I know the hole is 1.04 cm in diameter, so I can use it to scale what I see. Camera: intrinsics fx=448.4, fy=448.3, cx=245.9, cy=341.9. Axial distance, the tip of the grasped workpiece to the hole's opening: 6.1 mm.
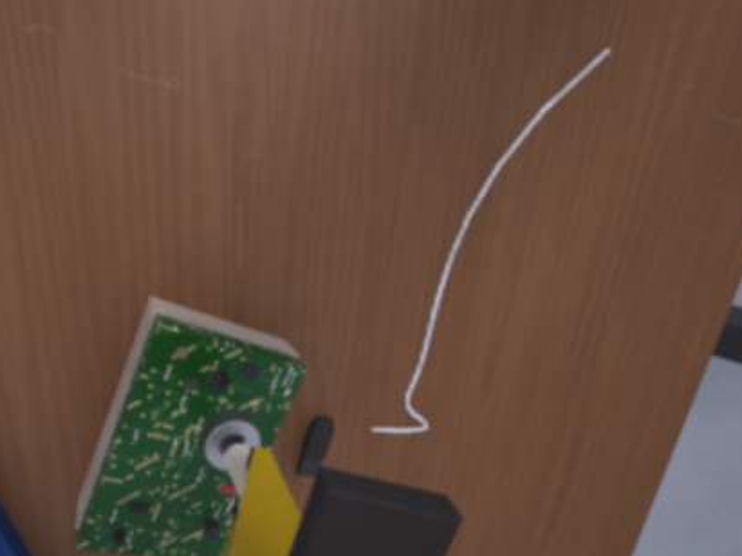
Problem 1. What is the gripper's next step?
It's lined up and straight, so push it straight in.
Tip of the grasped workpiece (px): [237, 455]
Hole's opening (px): [233, 446]
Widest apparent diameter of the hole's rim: 25 px
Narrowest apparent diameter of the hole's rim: 21 px
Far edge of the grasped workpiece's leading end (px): [241, 464]
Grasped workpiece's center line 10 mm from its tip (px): [243, 469]
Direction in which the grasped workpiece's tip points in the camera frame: [-0.26, -0.33, 0.91]
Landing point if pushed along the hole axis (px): [233, 446]
